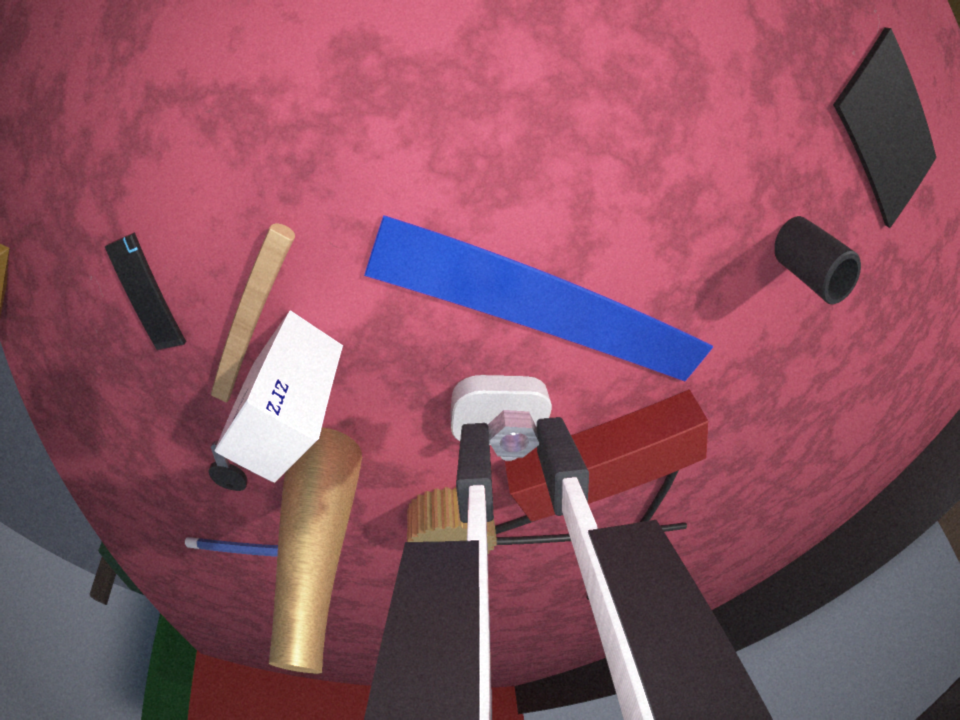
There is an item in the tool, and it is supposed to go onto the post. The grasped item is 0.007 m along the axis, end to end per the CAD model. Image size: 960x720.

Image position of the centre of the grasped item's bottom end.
[512, 425]

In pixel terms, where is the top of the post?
[510, 455]

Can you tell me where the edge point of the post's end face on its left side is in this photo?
[500, 456]

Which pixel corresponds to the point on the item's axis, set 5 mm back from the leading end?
[513, 438]

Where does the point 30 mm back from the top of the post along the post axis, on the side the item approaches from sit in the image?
[521, 523]

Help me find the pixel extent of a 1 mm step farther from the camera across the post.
1.5

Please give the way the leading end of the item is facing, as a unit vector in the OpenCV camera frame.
[-0.03, -0.60, 0.80]

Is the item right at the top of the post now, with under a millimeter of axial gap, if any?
No

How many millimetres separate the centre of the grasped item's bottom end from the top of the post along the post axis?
16.5 mm

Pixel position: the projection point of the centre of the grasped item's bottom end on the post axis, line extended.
[516, 490]

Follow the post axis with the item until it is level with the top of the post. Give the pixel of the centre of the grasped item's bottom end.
[505, 387]

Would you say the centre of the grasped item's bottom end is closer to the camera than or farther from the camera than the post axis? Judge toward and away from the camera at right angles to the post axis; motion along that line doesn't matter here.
Closer

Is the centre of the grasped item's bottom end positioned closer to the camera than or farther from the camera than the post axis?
Closer

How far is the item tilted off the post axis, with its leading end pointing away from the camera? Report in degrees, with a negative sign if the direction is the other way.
3

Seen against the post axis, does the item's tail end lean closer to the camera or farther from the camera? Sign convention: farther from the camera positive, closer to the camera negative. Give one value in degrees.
-3

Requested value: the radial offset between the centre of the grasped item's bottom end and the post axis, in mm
36.4
